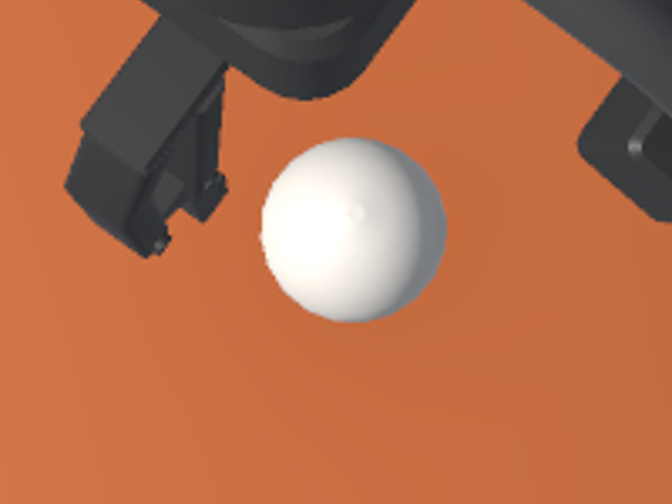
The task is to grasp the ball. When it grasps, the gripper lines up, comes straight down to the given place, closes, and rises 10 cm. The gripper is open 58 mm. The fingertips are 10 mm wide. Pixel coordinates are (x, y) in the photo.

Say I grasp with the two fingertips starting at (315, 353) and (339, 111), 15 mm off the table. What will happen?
It's held firmly, and lifts cleanly.
